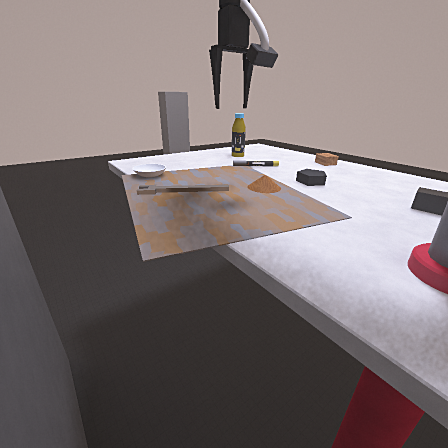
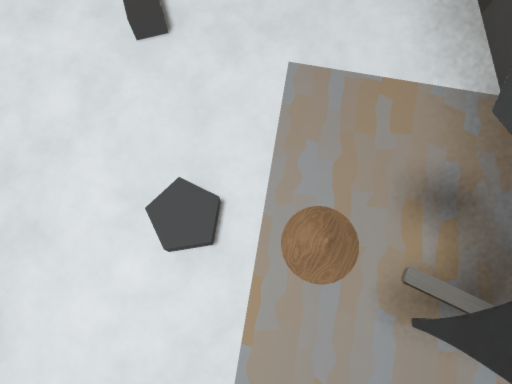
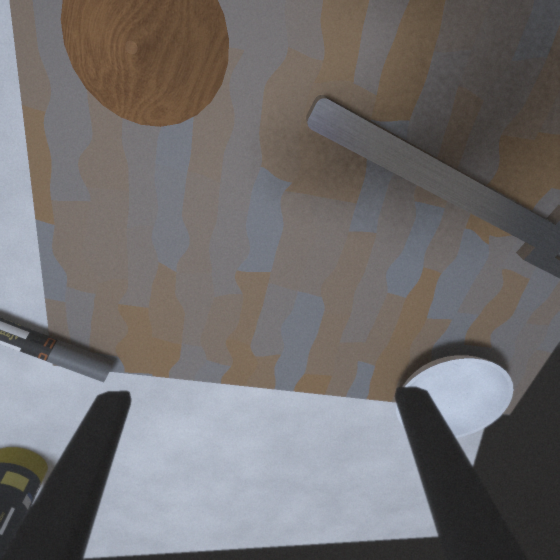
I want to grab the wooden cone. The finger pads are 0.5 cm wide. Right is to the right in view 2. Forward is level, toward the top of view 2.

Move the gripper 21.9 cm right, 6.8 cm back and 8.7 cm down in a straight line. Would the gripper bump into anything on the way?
No
